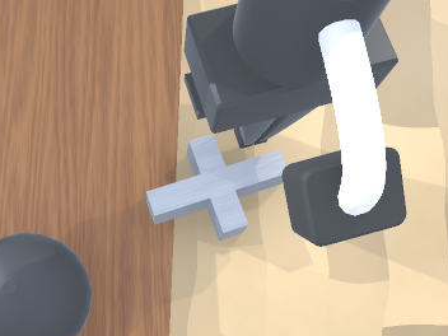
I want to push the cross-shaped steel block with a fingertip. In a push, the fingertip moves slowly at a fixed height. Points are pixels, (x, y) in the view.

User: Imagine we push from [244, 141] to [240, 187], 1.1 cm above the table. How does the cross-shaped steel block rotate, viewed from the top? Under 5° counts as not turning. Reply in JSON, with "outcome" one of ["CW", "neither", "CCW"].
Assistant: {"outcome": "CW"}
